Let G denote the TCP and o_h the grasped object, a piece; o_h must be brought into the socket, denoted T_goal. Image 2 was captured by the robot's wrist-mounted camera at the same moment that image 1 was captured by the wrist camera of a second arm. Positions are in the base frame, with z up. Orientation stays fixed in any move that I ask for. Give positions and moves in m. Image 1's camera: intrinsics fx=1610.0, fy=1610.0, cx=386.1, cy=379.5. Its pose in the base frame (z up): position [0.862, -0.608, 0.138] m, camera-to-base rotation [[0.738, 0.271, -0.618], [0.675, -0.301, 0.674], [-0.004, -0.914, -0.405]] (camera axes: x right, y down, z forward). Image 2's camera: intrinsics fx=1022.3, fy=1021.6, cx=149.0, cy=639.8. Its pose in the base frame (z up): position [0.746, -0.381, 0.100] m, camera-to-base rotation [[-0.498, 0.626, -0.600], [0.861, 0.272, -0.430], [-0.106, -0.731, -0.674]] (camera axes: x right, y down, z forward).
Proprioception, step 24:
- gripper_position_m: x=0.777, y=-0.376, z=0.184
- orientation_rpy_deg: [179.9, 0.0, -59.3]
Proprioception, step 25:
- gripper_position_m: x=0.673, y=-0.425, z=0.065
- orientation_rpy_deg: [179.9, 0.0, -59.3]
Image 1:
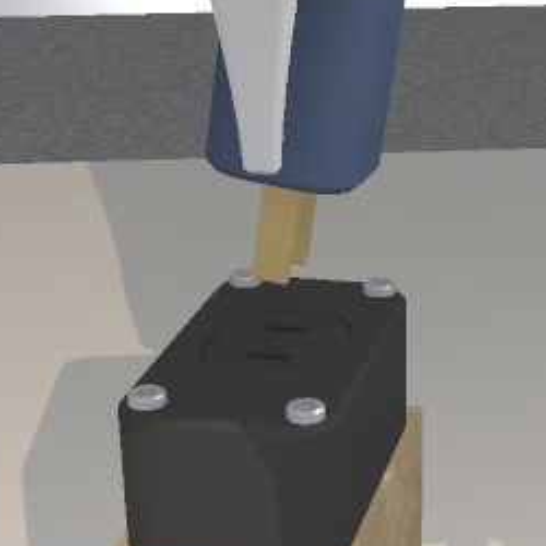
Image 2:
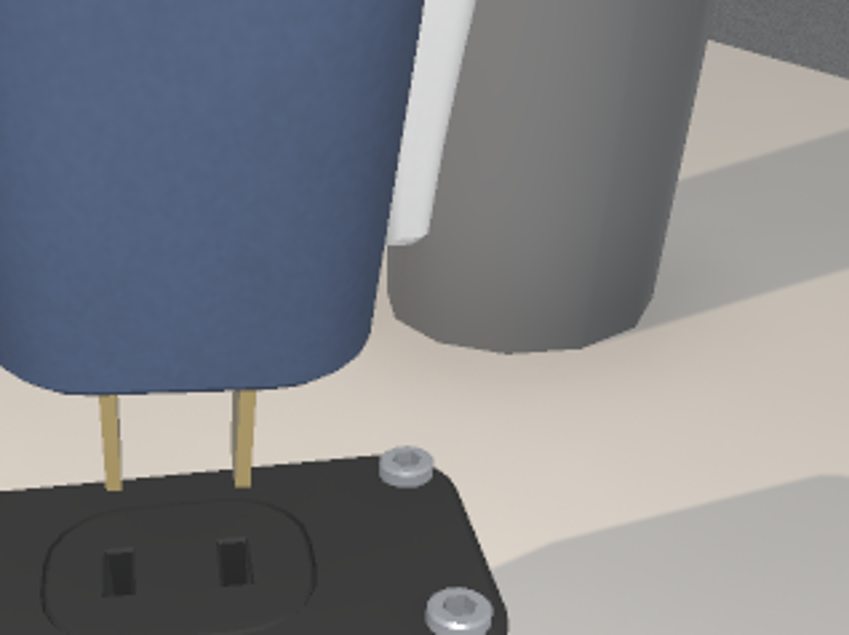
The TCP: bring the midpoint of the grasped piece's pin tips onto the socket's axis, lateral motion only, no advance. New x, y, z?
x=0.673, y=-0.426, z=0.065

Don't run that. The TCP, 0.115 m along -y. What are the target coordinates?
x=0.673, y=-0.540, z=0.065
